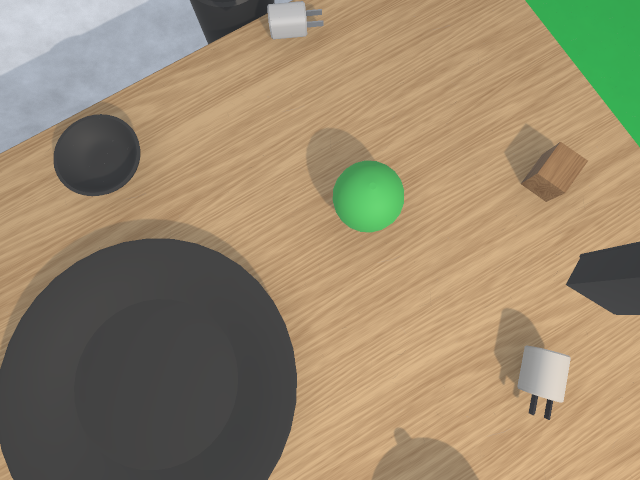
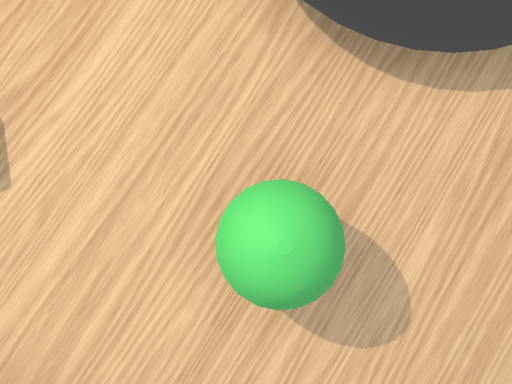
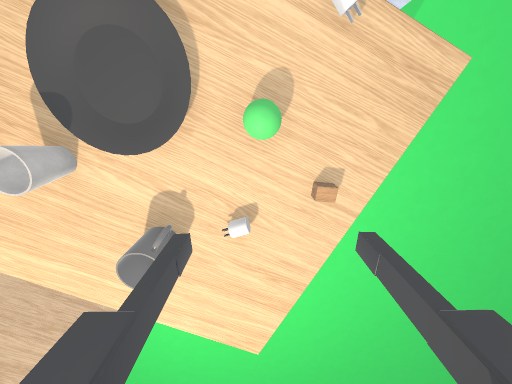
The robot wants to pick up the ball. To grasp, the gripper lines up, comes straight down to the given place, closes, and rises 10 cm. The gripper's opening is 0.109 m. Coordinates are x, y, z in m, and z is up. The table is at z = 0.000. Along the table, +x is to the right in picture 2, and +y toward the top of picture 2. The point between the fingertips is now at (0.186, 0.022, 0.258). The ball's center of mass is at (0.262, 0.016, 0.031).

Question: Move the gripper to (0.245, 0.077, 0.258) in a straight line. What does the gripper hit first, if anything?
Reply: Nothing
